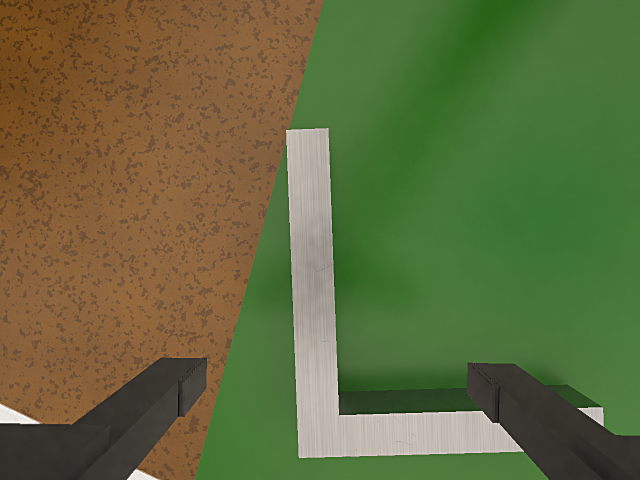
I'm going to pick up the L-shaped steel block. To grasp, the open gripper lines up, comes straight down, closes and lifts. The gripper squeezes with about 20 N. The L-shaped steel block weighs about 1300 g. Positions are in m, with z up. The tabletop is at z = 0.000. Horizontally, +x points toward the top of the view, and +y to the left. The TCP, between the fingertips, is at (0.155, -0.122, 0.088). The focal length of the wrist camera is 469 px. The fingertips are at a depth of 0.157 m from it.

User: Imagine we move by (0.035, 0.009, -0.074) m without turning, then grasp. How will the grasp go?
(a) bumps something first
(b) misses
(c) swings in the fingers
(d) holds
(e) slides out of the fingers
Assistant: c
